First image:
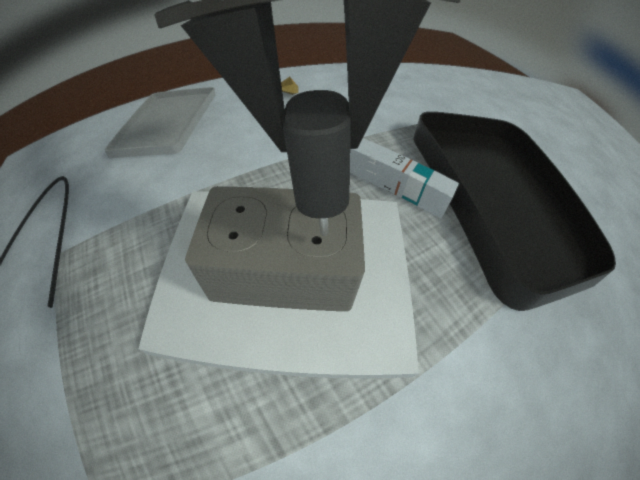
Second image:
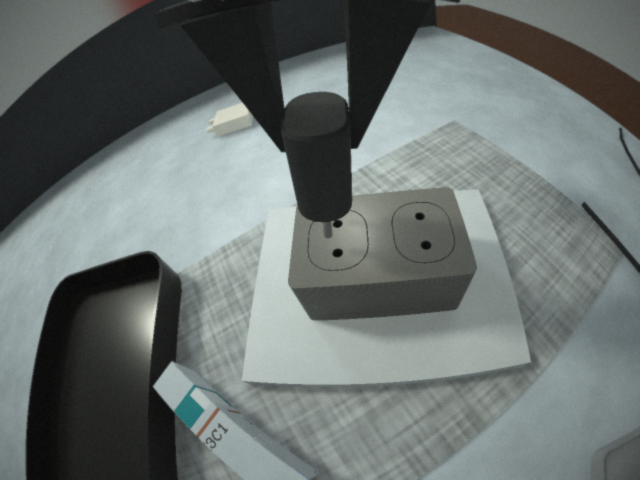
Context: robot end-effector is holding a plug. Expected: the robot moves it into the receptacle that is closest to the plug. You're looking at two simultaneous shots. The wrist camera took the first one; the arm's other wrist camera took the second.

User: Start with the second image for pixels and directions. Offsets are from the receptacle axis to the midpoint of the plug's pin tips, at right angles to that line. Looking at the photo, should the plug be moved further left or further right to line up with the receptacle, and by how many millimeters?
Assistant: Further right, 2.4 mm
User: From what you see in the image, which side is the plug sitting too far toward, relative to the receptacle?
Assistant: The left
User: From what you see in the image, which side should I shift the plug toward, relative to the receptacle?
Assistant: The right
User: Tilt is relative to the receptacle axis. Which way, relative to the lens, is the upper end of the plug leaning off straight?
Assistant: Toward the lens
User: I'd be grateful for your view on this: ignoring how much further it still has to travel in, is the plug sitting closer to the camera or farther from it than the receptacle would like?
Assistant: farther
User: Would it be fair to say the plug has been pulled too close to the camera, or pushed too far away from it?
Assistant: pushed
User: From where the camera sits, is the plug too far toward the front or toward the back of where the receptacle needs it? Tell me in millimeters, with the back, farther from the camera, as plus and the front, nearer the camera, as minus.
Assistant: +4.1 mm
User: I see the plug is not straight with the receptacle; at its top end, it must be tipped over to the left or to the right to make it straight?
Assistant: It must be tipped to the left.
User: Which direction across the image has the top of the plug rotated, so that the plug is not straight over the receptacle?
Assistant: Right
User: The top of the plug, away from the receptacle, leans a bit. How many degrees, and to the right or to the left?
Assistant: 6° to the right
